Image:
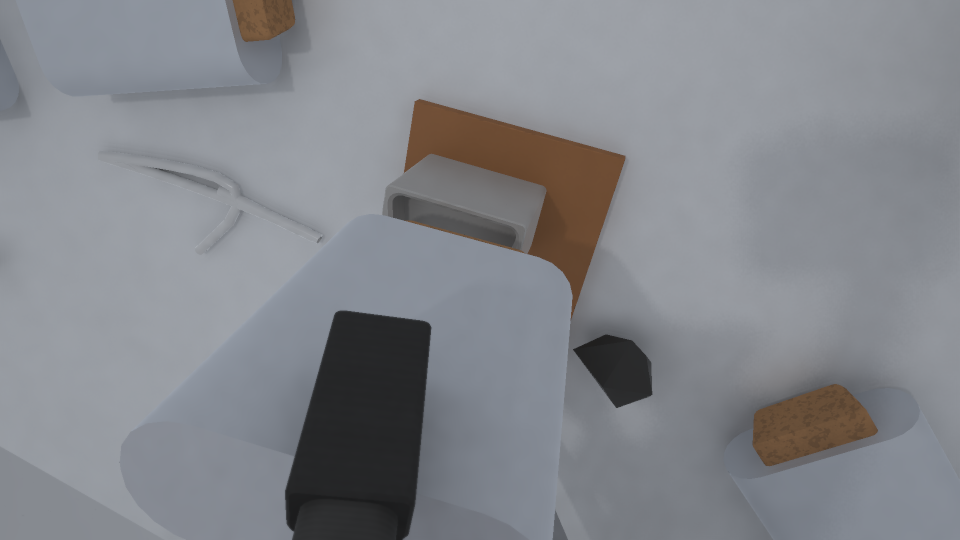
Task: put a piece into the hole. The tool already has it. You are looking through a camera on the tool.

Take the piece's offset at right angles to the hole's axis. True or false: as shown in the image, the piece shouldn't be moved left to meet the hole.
False
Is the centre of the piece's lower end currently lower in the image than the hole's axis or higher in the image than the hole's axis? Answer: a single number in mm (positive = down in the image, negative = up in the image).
1.6
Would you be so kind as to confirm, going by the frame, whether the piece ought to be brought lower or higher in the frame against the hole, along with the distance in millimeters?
Higher, 1.6 mm
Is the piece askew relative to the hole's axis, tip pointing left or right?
Left
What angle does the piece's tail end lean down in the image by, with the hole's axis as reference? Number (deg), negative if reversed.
1
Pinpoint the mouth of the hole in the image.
[448, 241]
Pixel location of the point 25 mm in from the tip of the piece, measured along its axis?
[435, 311]
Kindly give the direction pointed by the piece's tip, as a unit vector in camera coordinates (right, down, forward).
[0.18, -0.43, 0.88]
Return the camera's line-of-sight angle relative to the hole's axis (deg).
29°
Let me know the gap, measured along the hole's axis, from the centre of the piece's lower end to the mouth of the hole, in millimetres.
8.2 mm
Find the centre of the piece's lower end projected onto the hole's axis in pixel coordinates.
[438, 253]
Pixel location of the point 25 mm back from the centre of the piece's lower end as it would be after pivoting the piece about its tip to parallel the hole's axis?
[427, 308]
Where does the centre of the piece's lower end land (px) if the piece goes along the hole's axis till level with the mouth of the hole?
[468, 249]
